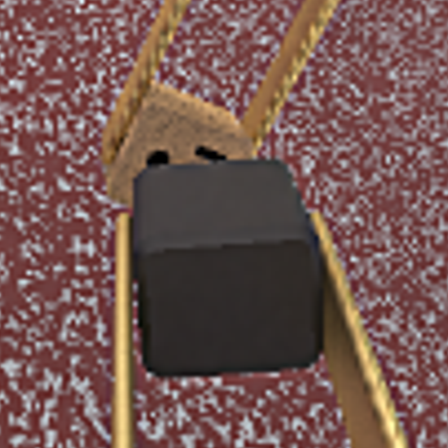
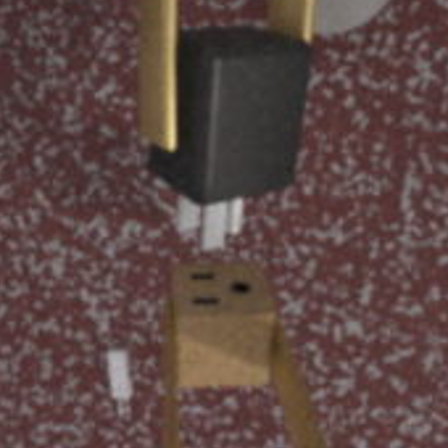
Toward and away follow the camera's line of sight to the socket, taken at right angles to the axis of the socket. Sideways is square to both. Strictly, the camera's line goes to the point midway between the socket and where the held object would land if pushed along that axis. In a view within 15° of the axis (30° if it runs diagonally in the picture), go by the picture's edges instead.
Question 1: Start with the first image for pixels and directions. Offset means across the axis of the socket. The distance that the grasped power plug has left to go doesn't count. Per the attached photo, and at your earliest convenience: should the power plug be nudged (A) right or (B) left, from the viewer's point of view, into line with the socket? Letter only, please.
B
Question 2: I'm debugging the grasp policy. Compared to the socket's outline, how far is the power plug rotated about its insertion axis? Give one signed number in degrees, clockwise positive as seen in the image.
-28°
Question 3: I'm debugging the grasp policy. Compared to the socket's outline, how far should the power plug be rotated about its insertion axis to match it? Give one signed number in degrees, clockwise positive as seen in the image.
28°
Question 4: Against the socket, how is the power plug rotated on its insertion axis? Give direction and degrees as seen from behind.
Anticlockwise 28°
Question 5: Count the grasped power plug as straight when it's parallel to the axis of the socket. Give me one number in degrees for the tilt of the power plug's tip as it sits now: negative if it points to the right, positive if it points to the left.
-5°
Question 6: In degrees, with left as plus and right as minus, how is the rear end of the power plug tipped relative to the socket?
+5°
